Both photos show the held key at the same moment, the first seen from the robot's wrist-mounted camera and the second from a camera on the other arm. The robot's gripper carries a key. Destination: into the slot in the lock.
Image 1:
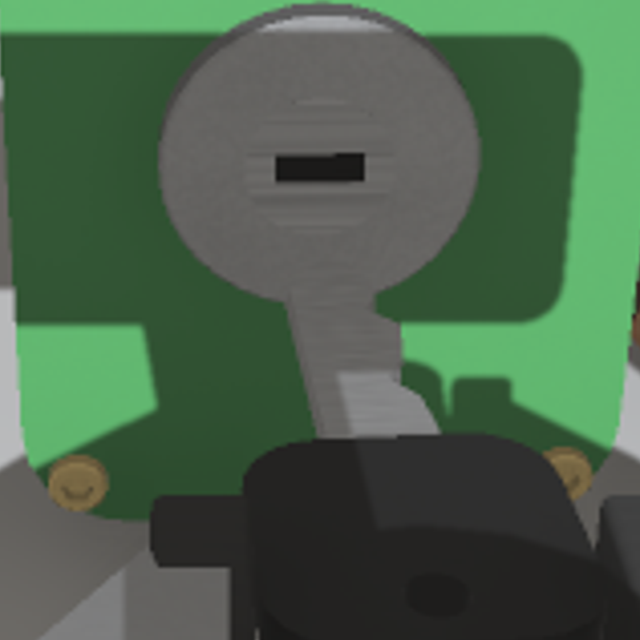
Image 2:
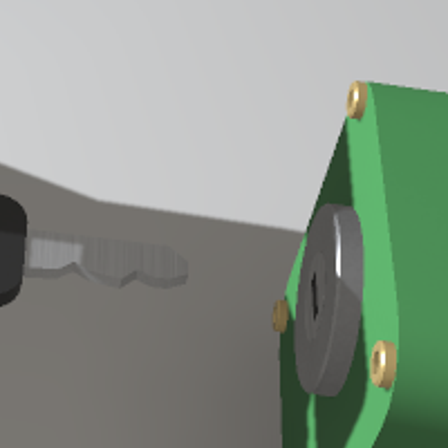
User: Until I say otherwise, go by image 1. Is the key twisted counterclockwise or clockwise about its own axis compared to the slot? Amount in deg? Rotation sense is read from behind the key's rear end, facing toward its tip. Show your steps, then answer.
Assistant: Across its tip, its midline runs from (316, 276) to (345, 274)
Matched to the slot, that would run from (316, 276) to (345, 274)
So it's rolled about 0°
So: 0 deg
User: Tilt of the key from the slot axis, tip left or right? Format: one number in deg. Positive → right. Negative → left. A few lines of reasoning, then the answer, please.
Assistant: Tip at (330, 275)
30 mm back along its center line: (396, 493)
If it were straight, that would be at (371, 494)
The difference has a component of 25.0 px right
At about 15.31 px/mm, that's 25.0 / 15.31 = 1.6 mm
Its rear end leans asin(1.6 / 30) = 3° that way, so its tip points left
So: -3
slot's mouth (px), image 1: (320, 168)
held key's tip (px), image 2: (186, 272)
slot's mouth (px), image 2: (314, 296)
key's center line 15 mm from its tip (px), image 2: (92, 261)
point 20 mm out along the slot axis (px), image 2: (186, 275)
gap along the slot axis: 19.9 mm
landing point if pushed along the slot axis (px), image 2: (314, 293)
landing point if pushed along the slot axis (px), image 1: (311, 172)
